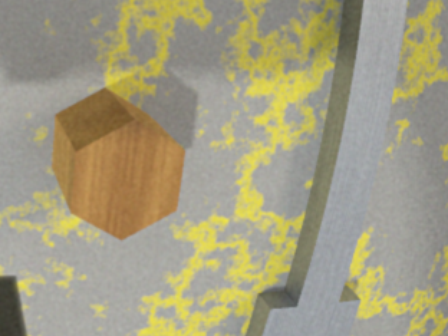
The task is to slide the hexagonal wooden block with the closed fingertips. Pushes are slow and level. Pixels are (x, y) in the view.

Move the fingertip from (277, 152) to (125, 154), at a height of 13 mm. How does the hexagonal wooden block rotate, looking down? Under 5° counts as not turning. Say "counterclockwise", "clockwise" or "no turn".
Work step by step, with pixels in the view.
In the view, it goes mostly left.
The center of mass is at (113, 160). Projected to the push's height, it's at (109, 153).
The push's line passes through the center of mass.
Pushing left, through the center of mass, slides it with almost no turn.
Answer: no turn
